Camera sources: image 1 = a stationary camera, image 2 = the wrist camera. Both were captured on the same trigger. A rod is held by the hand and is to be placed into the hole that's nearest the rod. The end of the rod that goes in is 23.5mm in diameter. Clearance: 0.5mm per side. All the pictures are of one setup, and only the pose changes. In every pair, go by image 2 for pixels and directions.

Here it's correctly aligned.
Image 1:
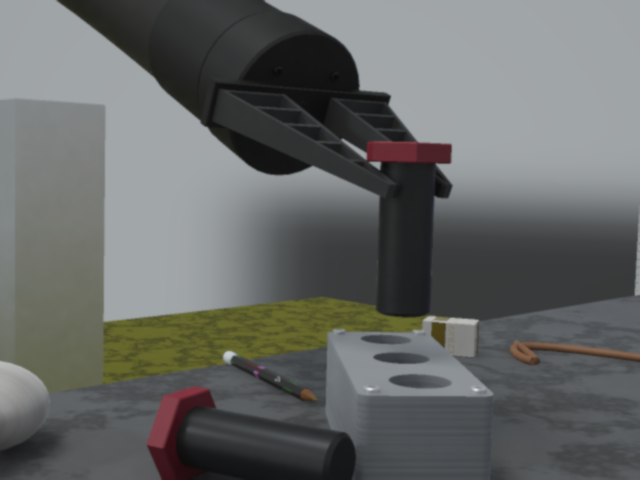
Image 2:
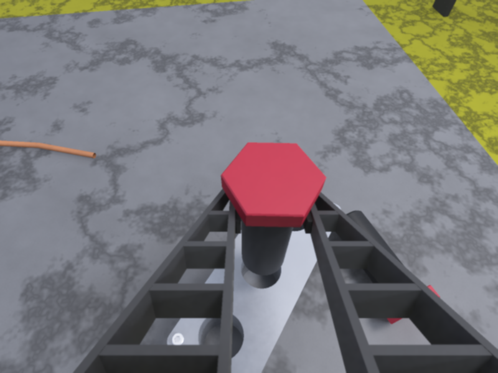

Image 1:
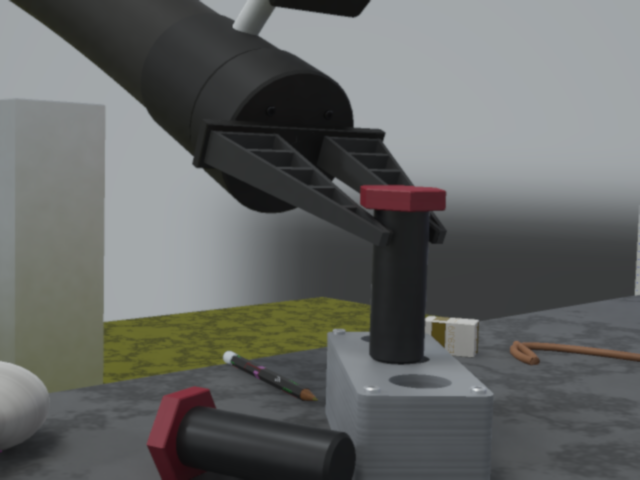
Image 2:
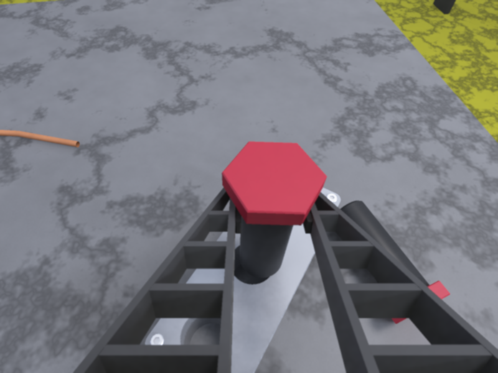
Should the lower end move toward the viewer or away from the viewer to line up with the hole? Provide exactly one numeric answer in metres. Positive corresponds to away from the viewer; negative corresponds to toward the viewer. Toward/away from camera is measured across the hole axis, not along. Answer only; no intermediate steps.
-0.0027
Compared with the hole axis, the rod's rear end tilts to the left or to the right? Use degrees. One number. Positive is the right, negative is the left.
1
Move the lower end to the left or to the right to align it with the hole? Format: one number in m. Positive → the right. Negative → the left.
-0.0045
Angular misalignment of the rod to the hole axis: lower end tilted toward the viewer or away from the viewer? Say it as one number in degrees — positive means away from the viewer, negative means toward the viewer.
-2
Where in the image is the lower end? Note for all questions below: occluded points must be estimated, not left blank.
[260, 258]
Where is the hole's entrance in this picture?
[252, 262]

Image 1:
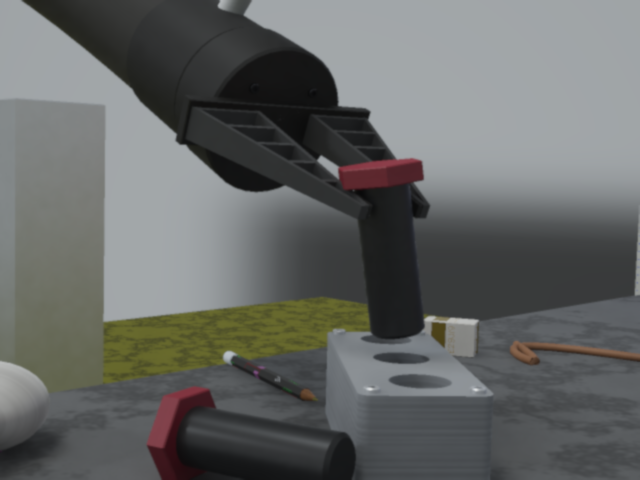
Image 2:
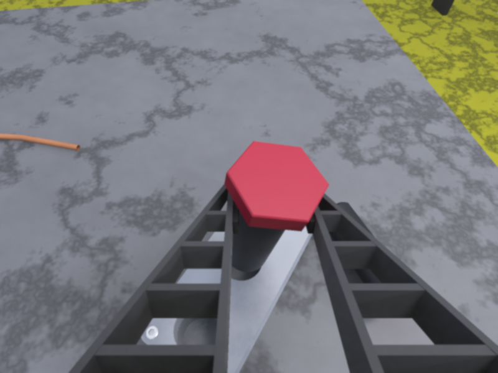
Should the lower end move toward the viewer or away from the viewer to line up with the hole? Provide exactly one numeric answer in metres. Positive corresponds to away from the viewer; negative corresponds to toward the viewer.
0.0000
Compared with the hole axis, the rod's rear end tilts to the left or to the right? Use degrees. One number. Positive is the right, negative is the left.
9
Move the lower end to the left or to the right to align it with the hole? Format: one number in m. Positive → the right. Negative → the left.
-0.0024
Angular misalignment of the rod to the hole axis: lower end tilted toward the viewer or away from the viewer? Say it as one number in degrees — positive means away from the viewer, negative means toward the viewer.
2
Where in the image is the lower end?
[245, 252]
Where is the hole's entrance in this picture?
[241, 260]

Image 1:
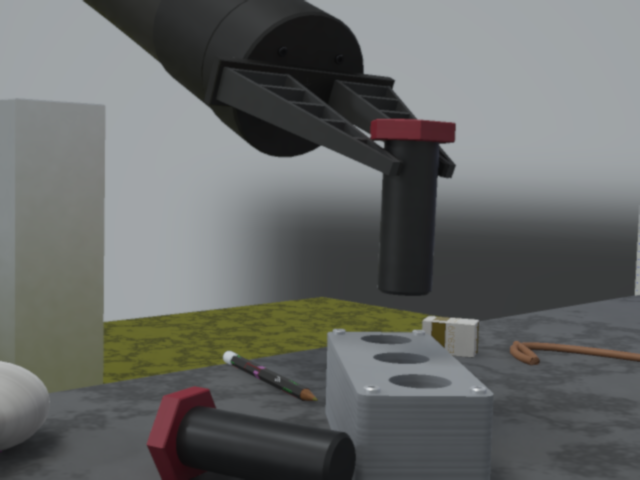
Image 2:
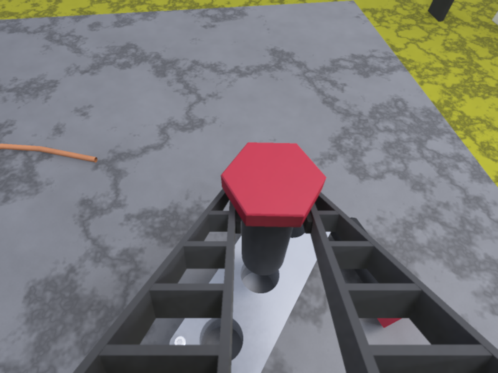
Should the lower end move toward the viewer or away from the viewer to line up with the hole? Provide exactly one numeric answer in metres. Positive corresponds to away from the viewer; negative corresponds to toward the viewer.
-0.0001
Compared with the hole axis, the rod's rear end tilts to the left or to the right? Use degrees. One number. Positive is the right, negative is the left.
-1
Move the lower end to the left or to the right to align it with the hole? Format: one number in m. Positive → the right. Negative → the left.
0.0003
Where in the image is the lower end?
[262, 255]
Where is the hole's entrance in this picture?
[260, 273]
